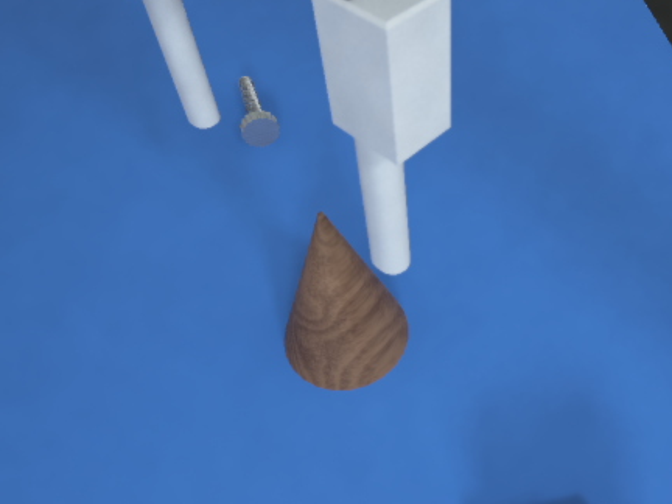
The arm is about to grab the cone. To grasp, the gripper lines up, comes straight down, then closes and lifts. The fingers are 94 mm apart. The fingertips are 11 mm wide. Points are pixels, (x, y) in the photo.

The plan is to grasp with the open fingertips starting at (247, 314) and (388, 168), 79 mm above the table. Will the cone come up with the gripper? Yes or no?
Yes
